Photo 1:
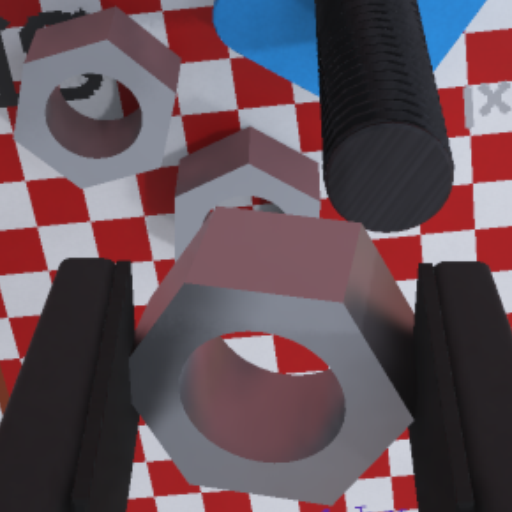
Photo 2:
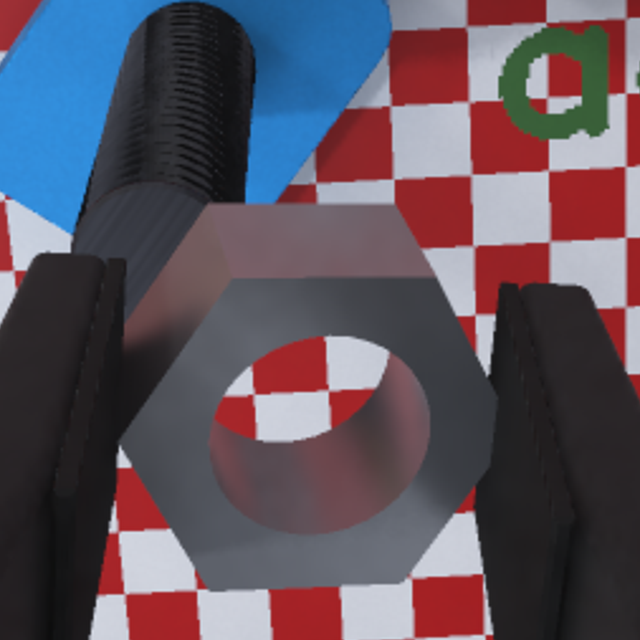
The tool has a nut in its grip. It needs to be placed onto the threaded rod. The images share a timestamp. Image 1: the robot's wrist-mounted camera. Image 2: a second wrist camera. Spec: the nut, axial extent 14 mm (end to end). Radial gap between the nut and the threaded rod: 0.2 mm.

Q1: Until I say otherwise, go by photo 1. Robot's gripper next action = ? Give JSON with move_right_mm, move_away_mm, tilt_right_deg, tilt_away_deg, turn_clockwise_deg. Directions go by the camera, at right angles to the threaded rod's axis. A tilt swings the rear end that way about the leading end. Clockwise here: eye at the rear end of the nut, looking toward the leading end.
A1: {"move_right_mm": 12.5, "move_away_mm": -2.0, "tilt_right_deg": 10, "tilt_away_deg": 1, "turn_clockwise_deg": 0}
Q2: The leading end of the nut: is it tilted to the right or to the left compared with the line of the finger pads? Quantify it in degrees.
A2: right, 10°
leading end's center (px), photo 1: (286, 314)
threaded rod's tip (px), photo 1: (389, 181)
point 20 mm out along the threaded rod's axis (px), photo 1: (402, 280)
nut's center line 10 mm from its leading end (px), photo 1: (268, 375)
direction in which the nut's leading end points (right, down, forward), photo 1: [0.18, -0.50, 0.84]
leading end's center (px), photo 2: (289, 350)
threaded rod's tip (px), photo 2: (154, 261)
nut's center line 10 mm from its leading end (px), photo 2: (312, 412)
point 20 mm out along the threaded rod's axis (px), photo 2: (135, 365)
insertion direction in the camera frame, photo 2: [-0.02, -0.33, 0.94]
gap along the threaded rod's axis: 21.9 mm
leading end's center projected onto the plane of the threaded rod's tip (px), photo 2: (291, 239)
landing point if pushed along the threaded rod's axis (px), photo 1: (285, 202)
